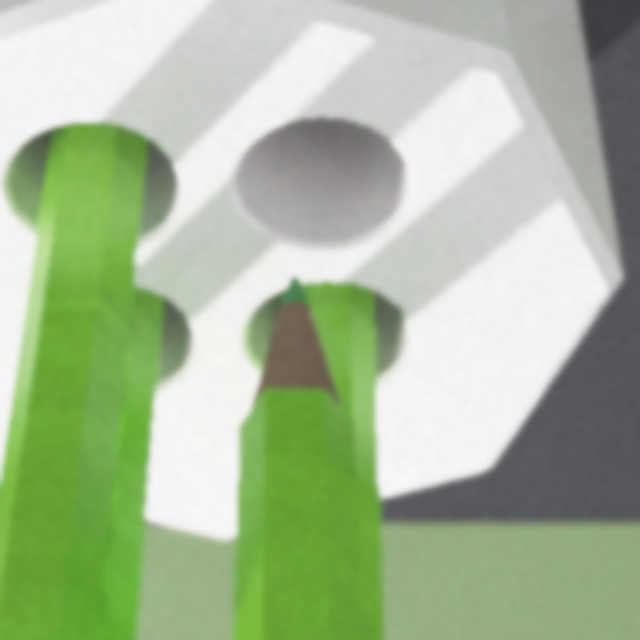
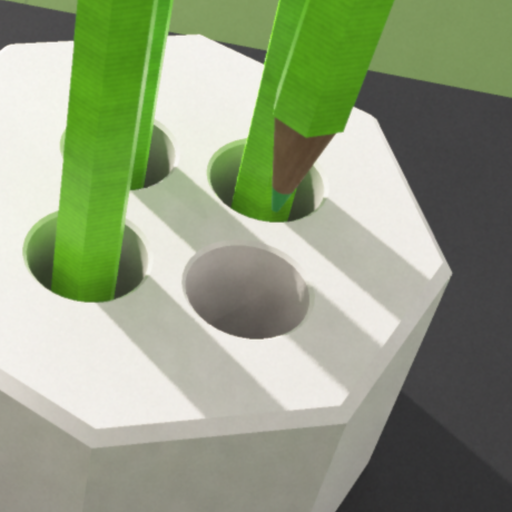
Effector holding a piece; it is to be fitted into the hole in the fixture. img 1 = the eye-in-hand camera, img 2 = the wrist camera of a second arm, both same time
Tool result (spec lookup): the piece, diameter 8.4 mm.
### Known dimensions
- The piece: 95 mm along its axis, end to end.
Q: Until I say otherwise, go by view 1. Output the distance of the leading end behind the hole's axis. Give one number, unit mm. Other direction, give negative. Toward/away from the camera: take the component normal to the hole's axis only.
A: -0.7
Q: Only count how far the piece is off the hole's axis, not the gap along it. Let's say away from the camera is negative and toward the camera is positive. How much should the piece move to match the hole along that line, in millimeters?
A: -0.7 mm
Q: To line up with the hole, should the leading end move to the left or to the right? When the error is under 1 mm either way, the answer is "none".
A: right
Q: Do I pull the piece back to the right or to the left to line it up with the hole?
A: right
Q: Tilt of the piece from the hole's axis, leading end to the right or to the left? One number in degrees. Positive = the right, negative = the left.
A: -1
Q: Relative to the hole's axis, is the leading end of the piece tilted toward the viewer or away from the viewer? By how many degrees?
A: 3 deg away
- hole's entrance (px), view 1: [322, 185]
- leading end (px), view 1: [295, 279]
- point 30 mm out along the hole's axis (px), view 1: [324, 484]
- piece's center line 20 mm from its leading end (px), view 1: [296, 481]
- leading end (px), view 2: [275, 209]
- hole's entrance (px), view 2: [248, 288]
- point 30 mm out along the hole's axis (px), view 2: [301, 88]
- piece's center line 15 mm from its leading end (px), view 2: [310, 108]
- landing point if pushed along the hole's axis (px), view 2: [257, 276]
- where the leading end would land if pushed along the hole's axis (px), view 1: [296, 179]
